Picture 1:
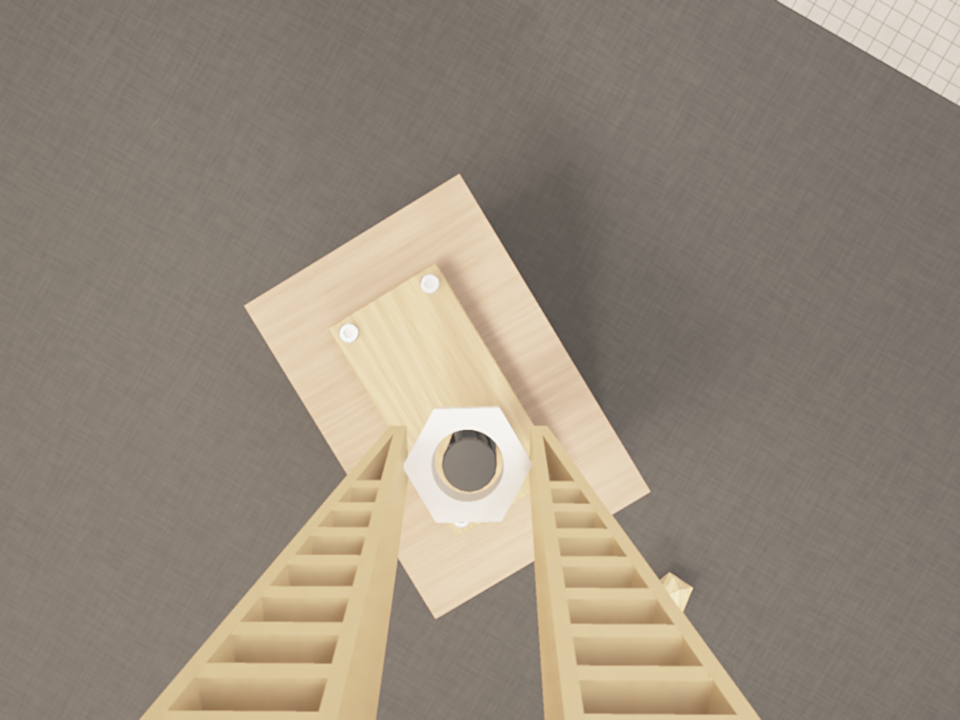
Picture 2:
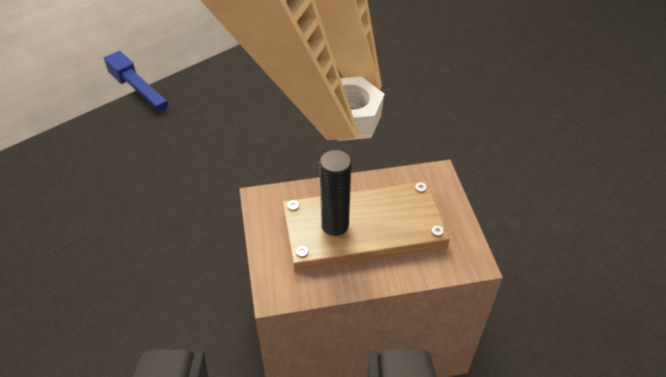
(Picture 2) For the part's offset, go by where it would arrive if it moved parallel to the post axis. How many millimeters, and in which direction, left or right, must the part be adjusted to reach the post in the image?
5.9 mm, left
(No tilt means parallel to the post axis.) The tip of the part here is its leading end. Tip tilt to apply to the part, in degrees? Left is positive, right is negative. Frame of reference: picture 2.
-3°
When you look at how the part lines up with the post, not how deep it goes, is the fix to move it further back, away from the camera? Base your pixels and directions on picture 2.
Yes
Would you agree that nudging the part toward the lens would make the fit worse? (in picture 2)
Yes
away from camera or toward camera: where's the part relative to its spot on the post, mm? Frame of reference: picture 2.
toward camera, 3.0 mm
